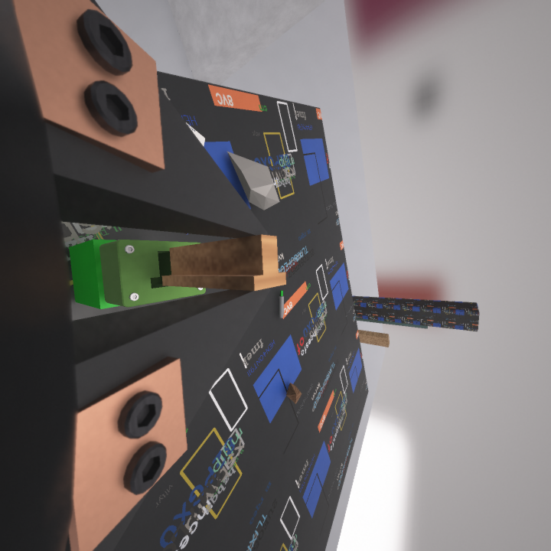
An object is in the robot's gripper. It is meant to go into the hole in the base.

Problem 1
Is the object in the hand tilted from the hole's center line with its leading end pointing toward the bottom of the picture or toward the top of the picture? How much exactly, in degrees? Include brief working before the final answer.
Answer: Leading end at (179, 265)
50 mm back along its center line: (235, 263)
If it were straight, that would be at (235, 263)
The difference has a component of 0.1 px toward the bottom of the picture
At about 2.1 px/mm, that's 0.1 / 2.1 = 0.0 mm
Its rear end leans asin(0.0 / 50) = 0° that way
Answer: 0 deg
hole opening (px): (168, 268)
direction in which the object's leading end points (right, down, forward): [-0.80, 0.00, 0.60]
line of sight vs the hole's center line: 27 deg
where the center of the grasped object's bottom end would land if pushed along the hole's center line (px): (169, 266)
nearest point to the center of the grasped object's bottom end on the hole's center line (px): (177, 268)
